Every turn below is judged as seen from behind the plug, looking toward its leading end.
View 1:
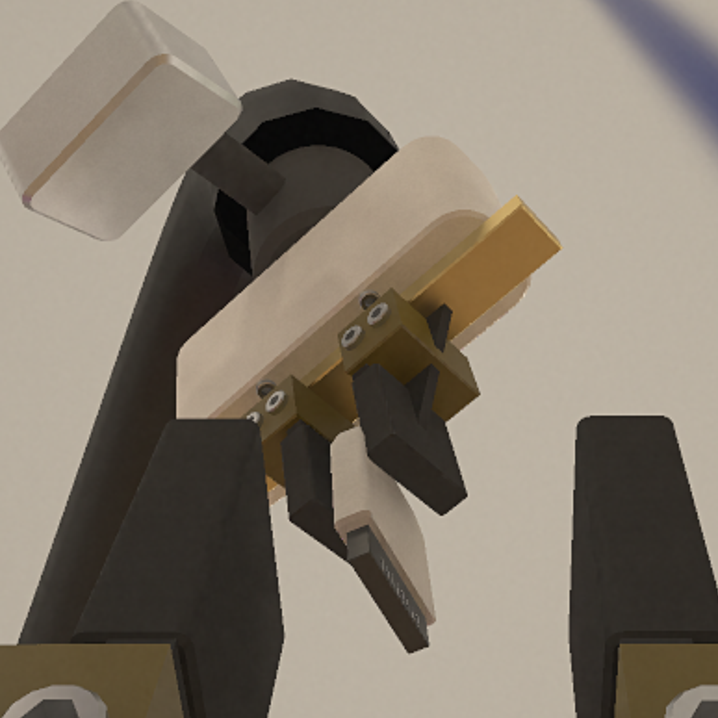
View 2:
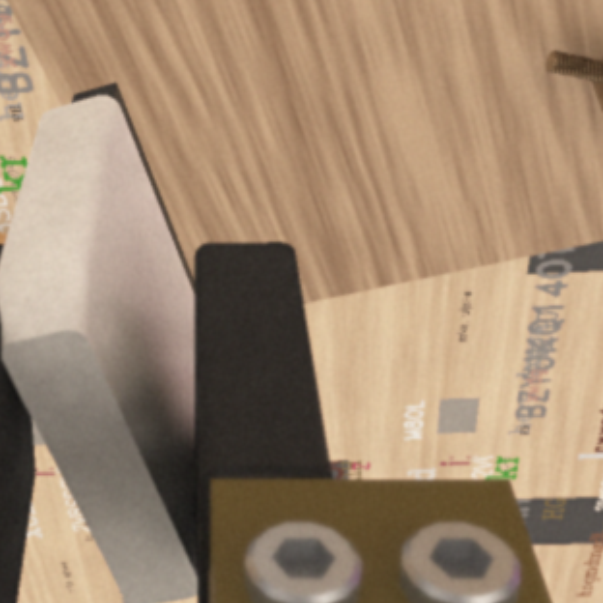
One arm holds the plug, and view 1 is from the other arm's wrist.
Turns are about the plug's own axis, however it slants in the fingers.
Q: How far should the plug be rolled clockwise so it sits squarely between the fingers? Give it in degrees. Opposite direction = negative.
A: 18
